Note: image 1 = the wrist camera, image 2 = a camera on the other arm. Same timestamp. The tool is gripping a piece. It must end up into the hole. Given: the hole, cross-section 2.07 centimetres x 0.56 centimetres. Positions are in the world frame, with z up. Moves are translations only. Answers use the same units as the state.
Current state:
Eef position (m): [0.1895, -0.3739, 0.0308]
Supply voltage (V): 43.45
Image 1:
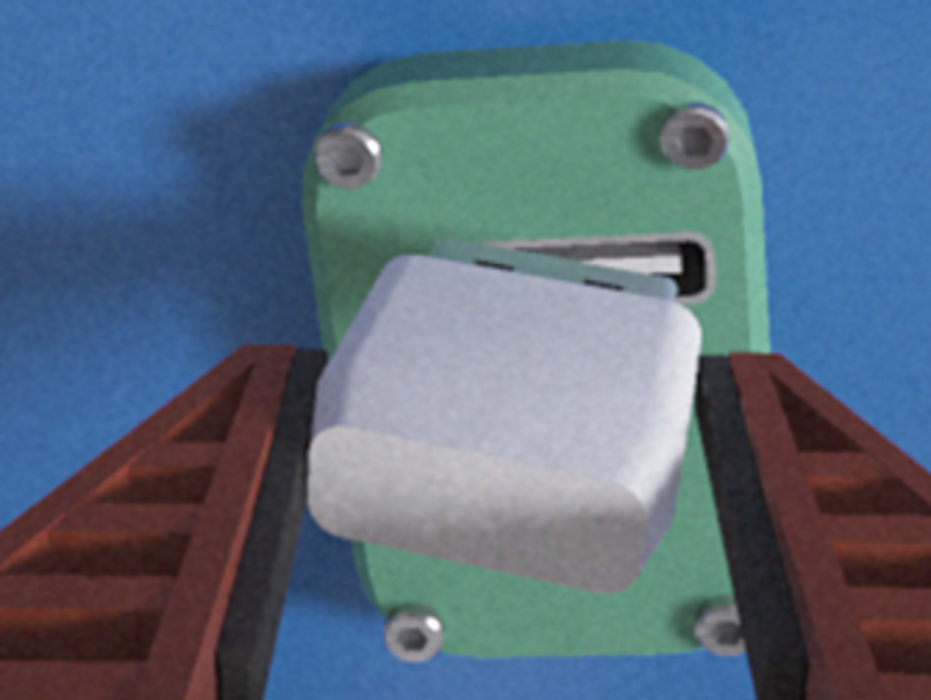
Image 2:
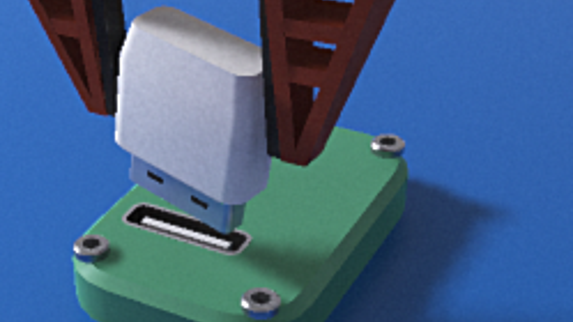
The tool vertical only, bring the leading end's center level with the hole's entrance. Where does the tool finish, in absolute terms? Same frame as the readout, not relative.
[0.1895, -0.3739, 0.0222]
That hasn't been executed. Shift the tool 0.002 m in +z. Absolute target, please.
[0.1895, -0.3739, 0.0328]
